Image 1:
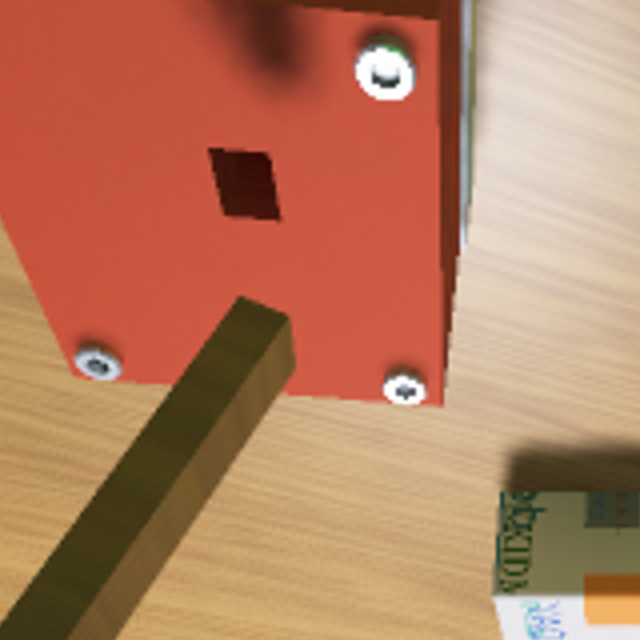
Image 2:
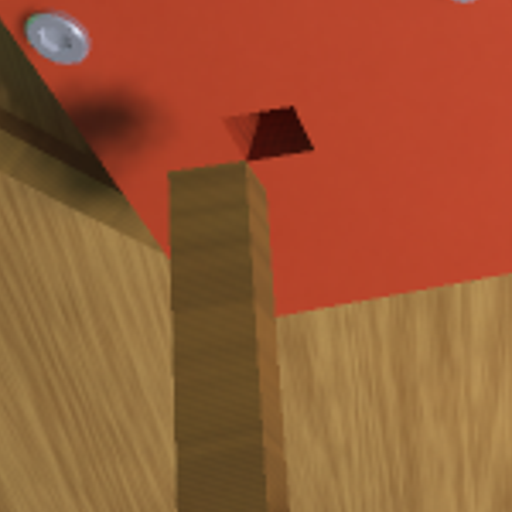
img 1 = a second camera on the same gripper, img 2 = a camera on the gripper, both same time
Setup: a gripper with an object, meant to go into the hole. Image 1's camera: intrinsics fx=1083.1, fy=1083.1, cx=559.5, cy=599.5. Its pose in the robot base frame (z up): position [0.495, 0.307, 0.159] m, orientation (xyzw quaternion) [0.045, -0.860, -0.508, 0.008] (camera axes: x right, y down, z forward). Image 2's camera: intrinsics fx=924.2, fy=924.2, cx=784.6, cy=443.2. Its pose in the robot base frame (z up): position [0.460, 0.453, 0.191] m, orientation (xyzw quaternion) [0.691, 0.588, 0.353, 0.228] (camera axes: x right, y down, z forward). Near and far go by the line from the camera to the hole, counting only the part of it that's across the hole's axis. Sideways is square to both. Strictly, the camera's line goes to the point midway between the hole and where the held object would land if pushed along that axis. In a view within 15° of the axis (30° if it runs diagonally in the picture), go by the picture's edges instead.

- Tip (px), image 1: [269, 332]
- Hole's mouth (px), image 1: [245, 185]
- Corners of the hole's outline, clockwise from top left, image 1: [207, 147], [269, 153], [281, 221], [223, 216]
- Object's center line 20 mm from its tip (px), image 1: [174, 468]
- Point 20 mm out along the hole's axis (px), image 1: [215, 308]
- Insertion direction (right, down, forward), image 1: [0.03, -0.87, 0.48]
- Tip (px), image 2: [218, 181]
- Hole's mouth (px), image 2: [269, 134]
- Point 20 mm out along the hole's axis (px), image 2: [247, 211]
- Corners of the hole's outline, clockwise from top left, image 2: [220, 118], [293, 106], [315, 150], [245, 162]
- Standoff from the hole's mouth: 22.9 mm
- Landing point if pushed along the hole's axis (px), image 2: [247, 93]
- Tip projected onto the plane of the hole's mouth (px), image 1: [299, 190]
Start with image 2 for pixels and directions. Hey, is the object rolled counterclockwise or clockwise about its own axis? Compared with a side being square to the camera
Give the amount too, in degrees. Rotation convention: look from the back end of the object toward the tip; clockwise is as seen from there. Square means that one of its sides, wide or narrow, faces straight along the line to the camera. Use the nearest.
22.7 degrees counterclockwise
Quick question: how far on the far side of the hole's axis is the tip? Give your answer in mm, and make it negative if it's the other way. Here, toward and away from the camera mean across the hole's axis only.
-5.1
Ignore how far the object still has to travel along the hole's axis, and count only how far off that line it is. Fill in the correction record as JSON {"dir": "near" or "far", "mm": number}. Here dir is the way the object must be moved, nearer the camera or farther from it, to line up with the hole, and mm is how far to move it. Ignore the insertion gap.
{"dir": "far", "mm": 5.1}
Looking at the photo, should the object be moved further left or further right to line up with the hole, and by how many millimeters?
Further right, 4.0 mm
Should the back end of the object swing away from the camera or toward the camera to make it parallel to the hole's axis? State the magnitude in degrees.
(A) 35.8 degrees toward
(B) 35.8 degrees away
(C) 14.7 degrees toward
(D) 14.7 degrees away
C
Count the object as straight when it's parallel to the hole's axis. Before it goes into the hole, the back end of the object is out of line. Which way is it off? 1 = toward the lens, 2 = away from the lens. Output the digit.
2
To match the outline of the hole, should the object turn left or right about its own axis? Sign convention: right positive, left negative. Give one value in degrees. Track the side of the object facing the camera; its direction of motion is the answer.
-3.5
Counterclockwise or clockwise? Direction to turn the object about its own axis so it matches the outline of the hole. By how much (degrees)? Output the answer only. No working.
3.5 degrees counterclockwise
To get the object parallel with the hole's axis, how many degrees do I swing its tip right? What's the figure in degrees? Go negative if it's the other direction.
+13.4
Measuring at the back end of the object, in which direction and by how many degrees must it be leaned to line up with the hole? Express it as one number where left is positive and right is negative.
+13.4°
